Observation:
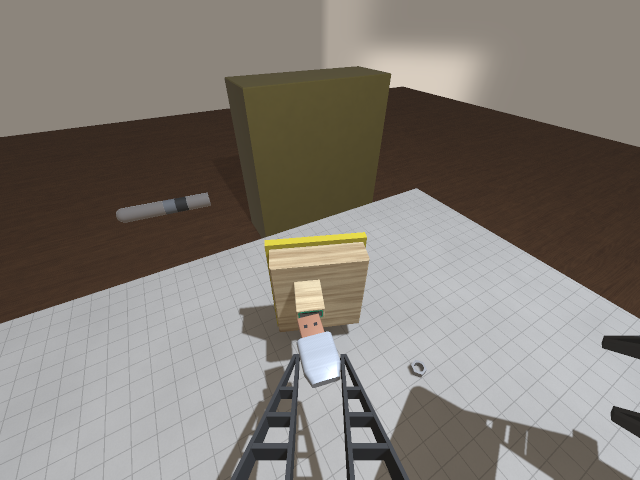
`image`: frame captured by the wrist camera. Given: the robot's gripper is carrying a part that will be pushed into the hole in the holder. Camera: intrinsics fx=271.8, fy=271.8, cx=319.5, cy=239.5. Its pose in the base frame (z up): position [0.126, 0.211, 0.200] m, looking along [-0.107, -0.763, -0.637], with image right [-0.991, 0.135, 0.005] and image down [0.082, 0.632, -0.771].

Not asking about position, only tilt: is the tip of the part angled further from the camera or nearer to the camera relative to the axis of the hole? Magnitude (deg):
5 degrees nearer
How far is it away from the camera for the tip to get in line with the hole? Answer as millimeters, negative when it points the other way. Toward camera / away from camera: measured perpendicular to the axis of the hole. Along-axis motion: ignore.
+5.7
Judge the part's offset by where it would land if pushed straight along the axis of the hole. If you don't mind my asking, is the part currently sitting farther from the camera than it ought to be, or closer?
closer
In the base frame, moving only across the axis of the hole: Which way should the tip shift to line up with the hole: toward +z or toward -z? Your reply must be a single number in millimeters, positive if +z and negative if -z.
-5.6
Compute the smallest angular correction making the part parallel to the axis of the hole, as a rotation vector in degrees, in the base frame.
[5, 0, -9]
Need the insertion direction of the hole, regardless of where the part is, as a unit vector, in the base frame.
[0.00, -1.00, 0.00]
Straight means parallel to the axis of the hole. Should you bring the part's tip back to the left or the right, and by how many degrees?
The right, 8°
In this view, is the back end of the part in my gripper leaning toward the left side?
No
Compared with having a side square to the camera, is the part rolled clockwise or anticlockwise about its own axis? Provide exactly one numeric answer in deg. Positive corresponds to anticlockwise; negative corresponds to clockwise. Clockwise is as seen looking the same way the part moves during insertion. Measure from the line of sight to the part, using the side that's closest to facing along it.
-8
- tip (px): [307, 317]
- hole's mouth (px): [310, 314]
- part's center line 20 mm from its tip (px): [318, 353]
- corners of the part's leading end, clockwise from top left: [296, 318], [318, 313], [318, 317], [297, 322]
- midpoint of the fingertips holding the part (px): [319, 356]
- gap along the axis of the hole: 5.7 mm
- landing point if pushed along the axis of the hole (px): [306, 309]
